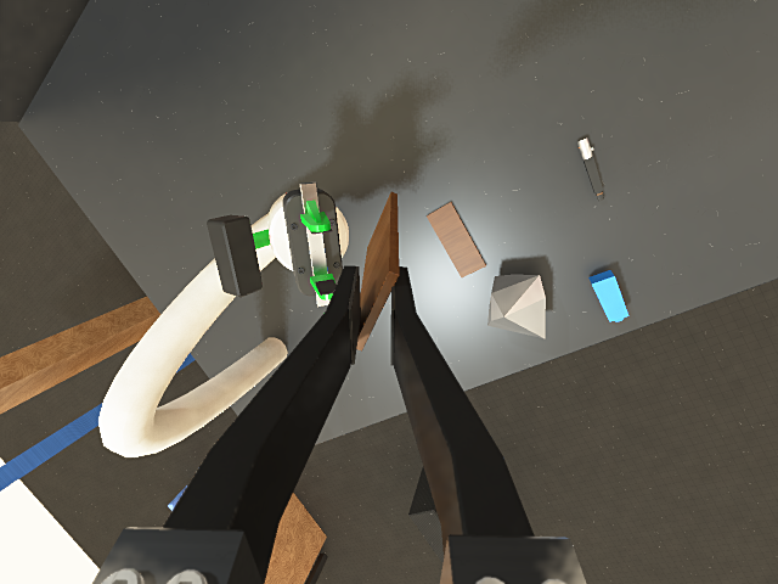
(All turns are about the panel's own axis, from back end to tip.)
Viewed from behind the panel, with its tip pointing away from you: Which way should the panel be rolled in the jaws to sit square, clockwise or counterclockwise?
counterclockwise
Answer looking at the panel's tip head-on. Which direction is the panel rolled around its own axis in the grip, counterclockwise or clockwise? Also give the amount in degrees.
counterclockwise, 22 deg
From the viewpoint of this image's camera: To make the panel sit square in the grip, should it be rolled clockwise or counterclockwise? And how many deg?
counterclockwise, 22 deg
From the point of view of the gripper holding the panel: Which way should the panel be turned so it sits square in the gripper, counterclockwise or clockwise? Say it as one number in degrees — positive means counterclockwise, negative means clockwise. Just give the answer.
22
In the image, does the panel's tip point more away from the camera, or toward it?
away
